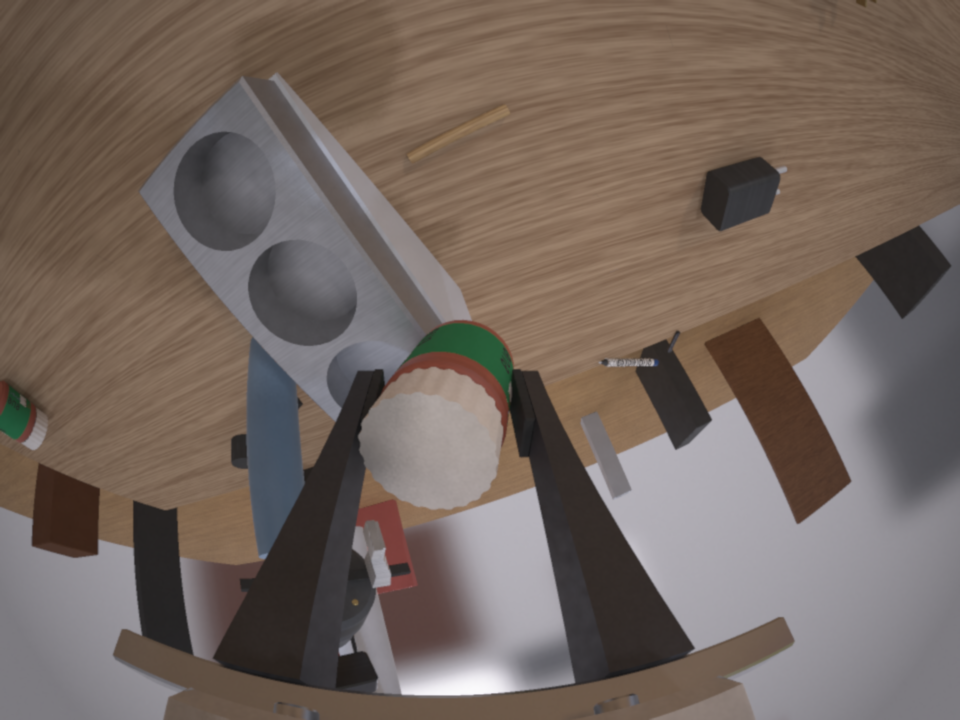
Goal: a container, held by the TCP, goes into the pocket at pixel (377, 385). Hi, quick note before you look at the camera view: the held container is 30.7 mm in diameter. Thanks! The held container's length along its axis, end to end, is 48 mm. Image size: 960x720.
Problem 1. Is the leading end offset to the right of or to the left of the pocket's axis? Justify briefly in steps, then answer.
Leading end at [464, 365], pocket at [377, 385]
Gap along the axis ≈ 6.2 mm
Pushed straight in, it lands at [463, 354]
Its miss has a component of 85.0 px to the right
Scale that way ≈ 3.02 px/mm
Offset = 85.0 / 3.02 = 28.1 mm
Final answer: Right

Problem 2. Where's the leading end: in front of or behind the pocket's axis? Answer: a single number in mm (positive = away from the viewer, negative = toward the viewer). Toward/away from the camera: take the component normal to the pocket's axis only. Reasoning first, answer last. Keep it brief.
Leading end at [464, 365], pocket at [377, 385]
Gap along the axis ≈ 6.2 mm
Pushed straight in, it lands at [463, 354]
Its miss has a component of 35.3 px toward the viewer
Scale that way ≈ 2.44 px/mm
Offset = 35.3 / 2.44 = 14.5 mm
Final answer: -14.5

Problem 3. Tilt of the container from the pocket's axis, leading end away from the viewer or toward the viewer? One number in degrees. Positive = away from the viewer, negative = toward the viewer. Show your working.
If it were straight, the container would be seen about 36° from end-on
It's seen about 24° from end-on
Its back end leans 36 - 24 = 12° toward the viewer, so its leading end points away from the viewer
Final answer: 12

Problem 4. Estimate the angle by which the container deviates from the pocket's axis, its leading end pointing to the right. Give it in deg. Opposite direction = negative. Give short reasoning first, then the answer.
Leading end at [464, 365]
30 mm back along its center line: [444, 413]
If it were straight, that would be at [472, 435]
The difference has a component of 30.4 px to the left
At about 4.06 px/mm, that's 30.4 / 4.06 = 7.5 mm
Its back end leans asin(7.5 / 30) = 14° that way, so its leading end points to the right
Final answer: 14

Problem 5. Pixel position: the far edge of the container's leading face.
[458, 403]

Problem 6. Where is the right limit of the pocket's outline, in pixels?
[429, 388]

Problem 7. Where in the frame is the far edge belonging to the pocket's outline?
[378, 423]

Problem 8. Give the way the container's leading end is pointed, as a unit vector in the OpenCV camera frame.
[0.13, -0.37, 0.92]

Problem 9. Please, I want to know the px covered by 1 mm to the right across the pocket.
2.9
